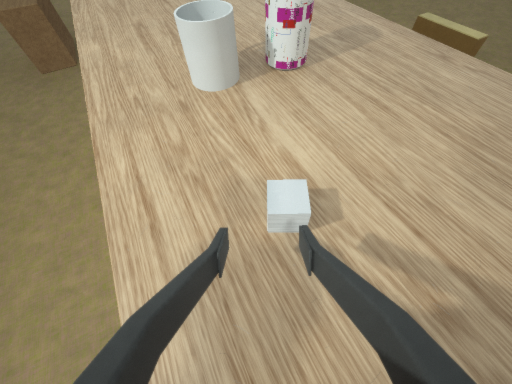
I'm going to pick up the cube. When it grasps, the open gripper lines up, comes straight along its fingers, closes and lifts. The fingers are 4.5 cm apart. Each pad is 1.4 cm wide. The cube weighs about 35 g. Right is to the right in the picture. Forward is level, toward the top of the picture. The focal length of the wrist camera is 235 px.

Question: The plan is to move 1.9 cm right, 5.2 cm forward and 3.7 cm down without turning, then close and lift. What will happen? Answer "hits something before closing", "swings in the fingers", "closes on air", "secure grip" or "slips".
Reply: secure grip

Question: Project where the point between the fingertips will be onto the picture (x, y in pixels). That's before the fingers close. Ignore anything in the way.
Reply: (284, 199)

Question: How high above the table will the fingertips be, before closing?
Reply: 1.9 cm

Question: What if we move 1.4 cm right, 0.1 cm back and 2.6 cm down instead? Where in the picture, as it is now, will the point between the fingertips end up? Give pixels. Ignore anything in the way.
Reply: (282, 252)
